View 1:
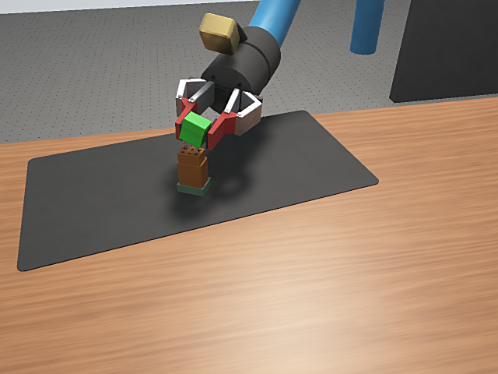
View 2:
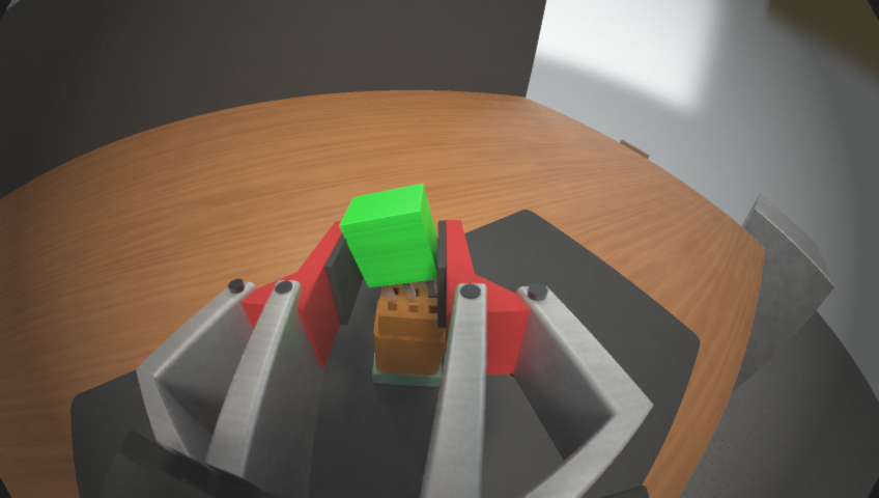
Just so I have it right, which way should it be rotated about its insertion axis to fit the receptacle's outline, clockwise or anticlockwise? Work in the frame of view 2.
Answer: Anticlockwise
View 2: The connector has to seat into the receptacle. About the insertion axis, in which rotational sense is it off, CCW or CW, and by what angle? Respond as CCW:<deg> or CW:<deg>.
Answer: CW:3
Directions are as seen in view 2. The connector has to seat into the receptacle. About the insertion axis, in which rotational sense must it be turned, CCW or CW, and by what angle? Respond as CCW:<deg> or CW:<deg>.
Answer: CCW:3
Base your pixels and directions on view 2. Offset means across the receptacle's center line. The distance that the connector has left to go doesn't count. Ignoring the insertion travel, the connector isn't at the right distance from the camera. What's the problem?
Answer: It's too far from the camera.
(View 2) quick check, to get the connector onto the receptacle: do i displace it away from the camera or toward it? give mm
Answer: toward the camera, 0.9 mm
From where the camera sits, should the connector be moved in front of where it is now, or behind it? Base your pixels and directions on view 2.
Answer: in front
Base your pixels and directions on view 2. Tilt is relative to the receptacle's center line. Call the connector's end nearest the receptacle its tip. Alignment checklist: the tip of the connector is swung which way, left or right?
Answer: right
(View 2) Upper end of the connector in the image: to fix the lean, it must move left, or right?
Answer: right
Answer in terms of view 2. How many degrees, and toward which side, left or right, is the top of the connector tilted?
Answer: 19 degrees, left
